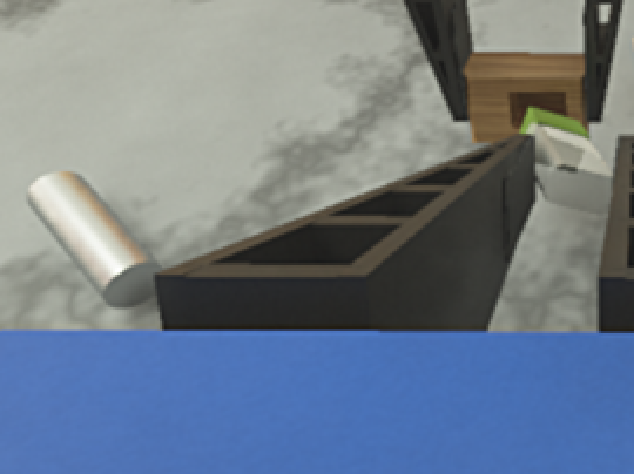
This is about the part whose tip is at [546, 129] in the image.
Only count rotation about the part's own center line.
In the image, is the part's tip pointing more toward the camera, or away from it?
Away

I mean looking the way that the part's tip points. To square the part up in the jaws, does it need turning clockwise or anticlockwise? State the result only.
Anticlockwise
